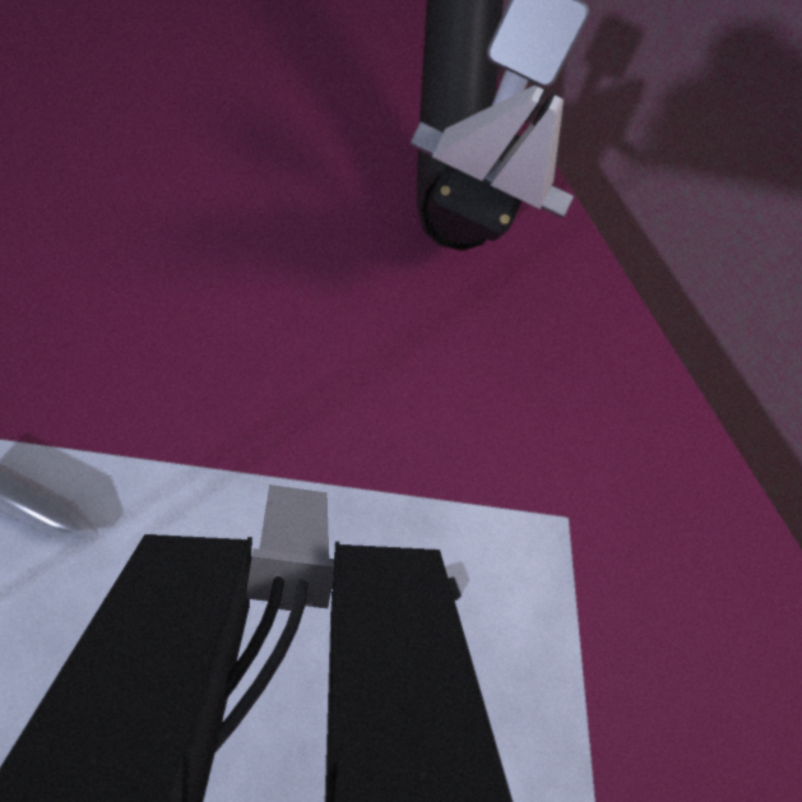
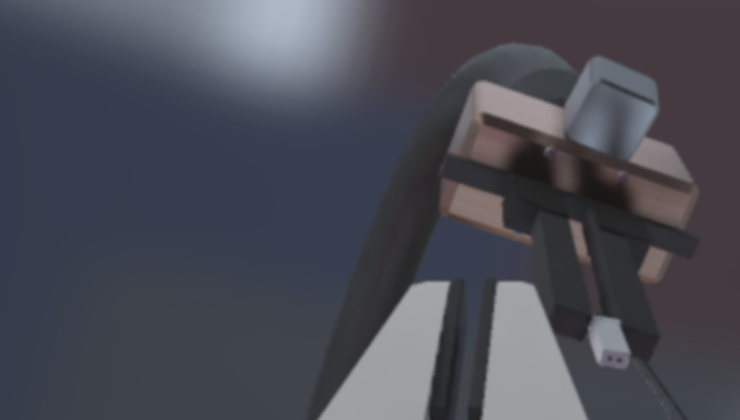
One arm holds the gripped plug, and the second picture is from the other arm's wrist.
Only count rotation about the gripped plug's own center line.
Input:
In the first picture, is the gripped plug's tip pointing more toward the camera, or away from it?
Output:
away
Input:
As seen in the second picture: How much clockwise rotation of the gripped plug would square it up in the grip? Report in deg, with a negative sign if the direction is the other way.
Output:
6
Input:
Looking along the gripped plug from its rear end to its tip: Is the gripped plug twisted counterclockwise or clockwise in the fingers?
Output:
clockwise
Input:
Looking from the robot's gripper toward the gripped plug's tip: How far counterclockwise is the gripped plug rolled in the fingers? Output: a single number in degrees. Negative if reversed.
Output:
-6
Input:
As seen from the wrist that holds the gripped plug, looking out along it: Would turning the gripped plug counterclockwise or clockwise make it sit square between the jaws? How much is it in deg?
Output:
6° counterclockwise
